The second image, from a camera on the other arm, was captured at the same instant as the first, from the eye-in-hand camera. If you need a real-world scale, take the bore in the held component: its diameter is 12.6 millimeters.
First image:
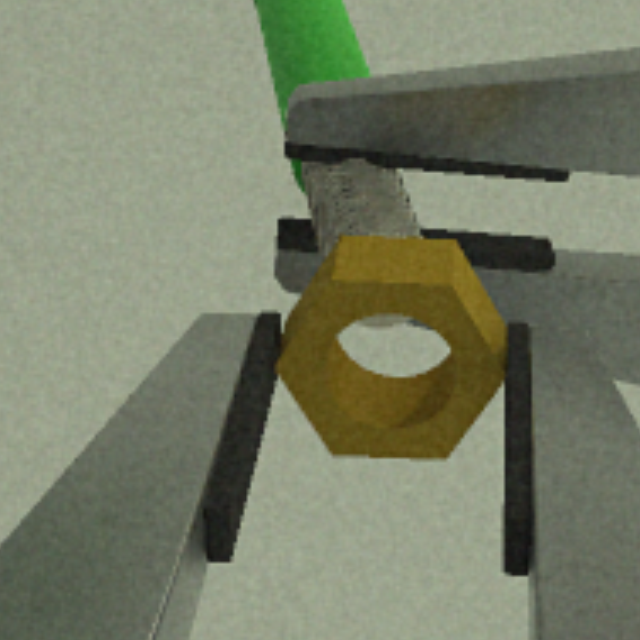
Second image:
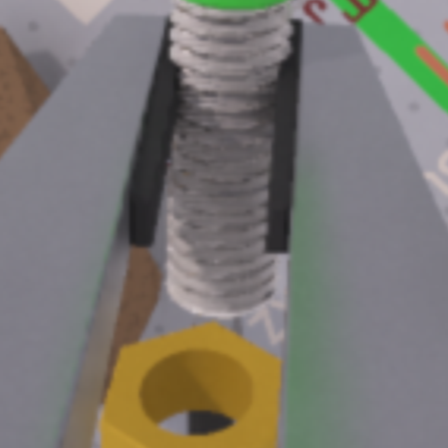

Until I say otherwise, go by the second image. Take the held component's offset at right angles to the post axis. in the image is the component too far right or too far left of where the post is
too far left

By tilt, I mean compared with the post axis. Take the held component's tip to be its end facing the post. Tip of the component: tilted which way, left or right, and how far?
2° to the left

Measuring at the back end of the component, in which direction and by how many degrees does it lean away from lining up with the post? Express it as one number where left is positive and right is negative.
-2°

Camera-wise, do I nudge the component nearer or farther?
nearer

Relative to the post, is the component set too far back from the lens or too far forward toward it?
Too far back from the lens, 1 mm.

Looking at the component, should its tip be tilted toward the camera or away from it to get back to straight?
away

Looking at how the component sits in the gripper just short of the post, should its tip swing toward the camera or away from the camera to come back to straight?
Its tip should swing 11° away from the camera.

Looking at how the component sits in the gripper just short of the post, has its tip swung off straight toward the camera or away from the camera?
Its tip has swung 11° toward the camera.
